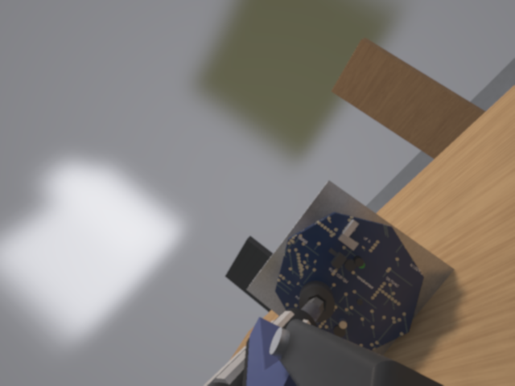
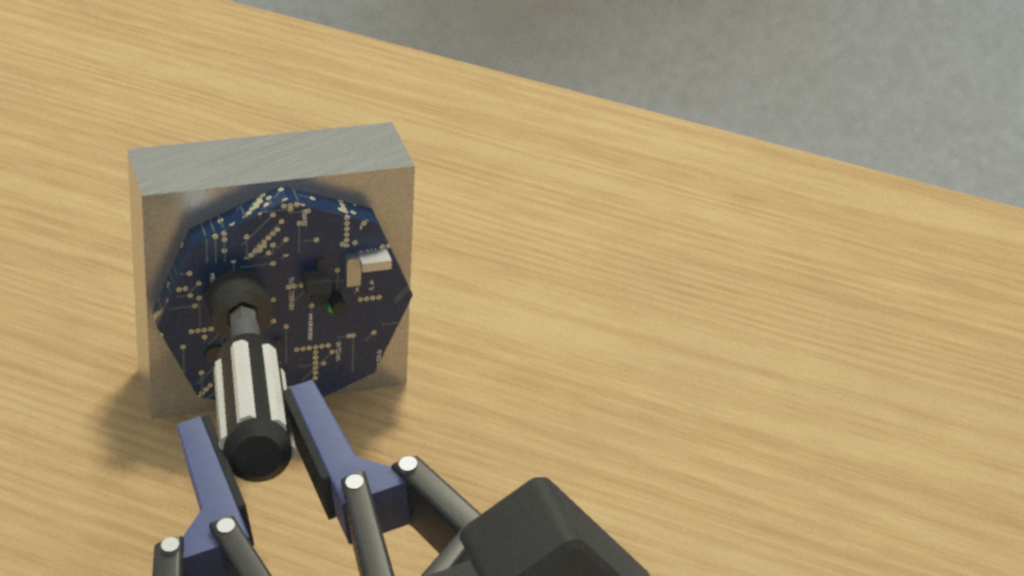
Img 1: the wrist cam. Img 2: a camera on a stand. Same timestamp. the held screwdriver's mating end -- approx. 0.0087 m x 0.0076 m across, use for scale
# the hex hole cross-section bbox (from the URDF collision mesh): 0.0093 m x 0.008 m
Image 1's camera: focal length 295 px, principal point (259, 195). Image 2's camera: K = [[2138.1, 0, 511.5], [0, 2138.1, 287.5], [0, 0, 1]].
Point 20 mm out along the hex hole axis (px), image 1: (317, 319)
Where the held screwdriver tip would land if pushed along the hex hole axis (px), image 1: (316, 304)
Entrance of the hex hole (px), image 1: (316, 304)
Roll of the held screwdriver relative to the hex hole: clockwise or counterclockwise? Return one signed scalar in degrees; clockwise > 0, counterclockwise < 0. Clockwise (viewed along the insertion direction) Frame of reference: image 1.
-10
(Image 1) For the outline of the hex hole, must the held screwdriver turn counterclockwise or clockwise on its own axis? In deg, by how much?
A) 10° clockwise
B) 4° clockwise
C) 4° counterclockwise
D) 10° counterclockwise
A
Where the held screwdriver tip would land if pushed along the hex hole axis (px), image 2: (242, 315)
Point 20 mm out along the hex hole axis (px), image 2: (255, 353)
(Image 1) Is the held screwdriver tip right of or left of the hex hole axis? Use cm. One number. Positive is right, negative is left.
0.0
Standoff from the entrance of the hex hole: 0.1 cm
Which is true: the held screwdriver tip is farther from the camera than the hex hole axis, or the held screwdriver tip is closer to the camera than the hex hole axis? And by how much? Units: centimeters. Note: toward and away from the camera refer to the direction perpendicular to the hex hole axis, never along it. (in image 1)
0.0 cm
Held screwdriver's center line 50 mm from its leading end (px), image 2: (250, 384)
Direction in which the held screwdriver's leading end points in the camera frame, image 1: [0.43, 0.02, 0.90]
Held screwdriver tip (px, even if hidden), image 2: (243, 317)
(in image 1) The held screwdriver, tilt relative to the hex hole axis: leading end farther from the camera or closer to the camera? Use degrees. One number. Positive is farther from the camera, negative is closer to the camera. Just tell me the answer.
1
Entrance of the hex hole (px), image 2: (242, 316)
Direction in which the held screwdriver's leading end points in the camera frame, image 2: [-0.16, -0.37, 0.92]
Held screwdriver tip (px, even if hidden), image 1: (316, 304)
